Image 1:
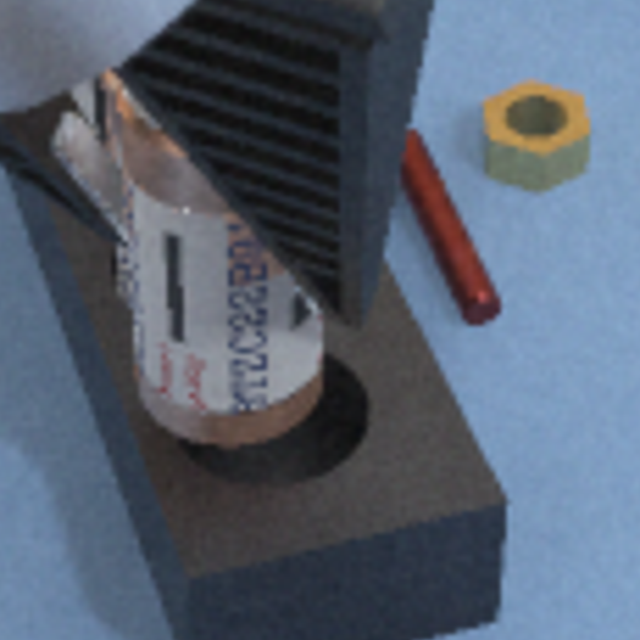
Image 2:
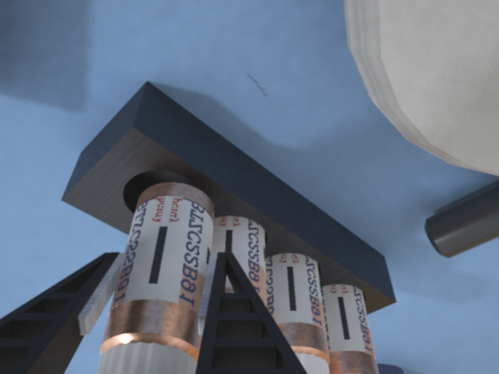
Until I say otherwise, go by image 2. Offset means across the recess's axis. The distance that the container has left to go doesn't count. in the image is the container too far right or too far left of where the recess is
too far right
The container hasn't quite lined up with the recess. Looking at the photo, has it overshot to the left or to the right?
It has overshot to the right.
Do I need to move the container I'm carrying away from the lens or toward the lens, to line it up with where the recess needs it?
I need to move it away from the lens.
